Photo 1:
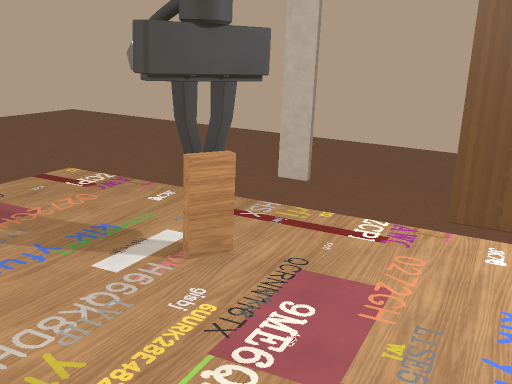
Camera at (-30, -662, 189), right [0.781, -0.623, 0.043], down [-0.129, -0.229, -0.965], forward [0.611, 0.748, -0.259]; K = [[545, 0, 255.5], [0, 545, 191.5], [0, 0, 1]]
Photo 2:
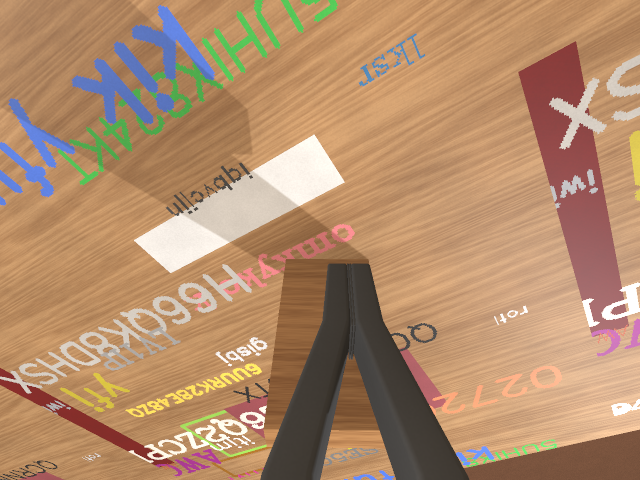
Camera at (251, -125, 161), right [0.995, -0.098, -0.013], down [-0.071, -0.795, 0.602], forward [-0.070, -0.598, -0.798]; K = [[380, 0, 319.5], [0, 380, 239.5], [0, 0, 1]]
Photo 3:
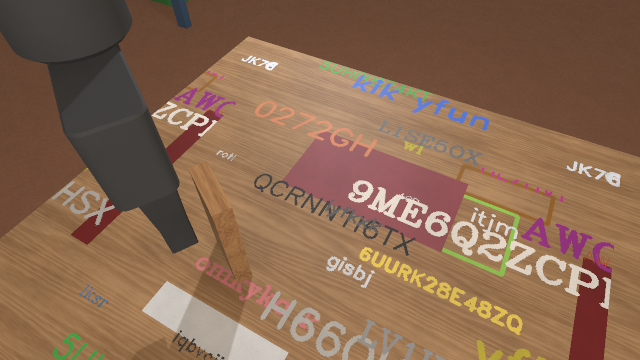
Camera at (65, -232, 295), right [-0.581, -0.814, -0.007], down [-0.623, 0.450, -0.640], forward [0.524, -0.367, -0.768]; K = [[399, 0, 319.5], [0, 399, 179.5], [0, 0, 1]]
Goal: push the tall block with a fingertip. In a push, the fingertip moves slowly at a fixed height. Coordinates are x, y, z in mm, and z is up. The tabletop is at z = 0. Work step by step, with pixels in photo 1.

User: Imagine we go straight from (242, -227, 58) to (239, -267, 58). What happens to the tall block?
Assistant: Center of mass: (209, 204)
Path: (189, 183) to (209, 193)
The push is 58 mm up, and the edge of the base is 7 mm past the center of mass.
Tipping takes table friction over about 0.1, and most tables have more.
Answer: It starts to tip over.
